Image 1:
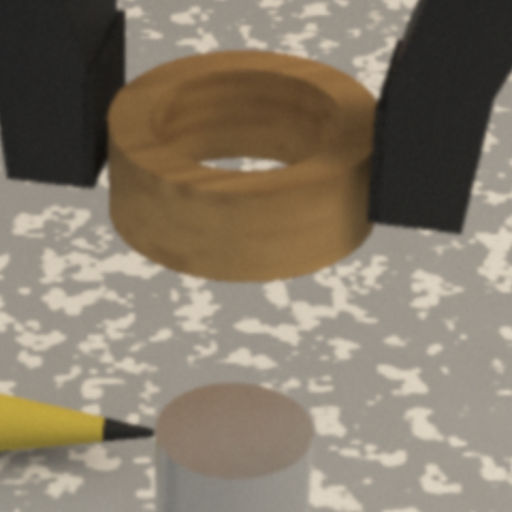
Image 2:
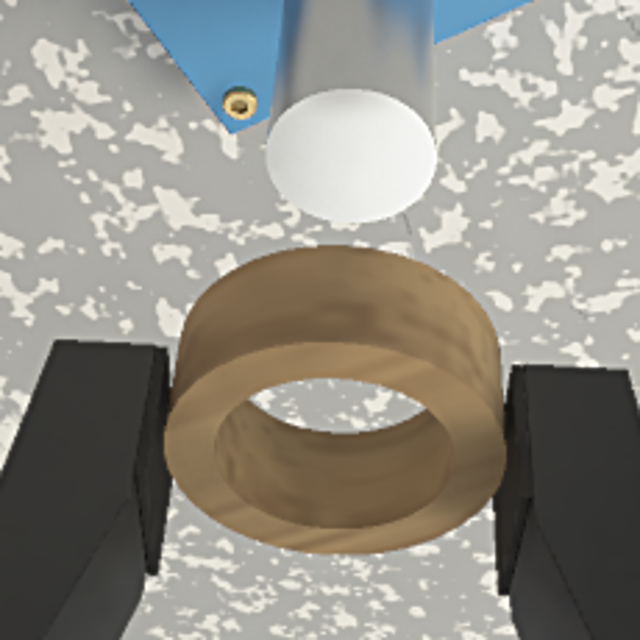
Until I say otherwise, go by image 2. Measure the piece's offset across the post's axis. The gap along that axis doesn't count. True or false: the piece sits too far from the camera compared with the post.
False
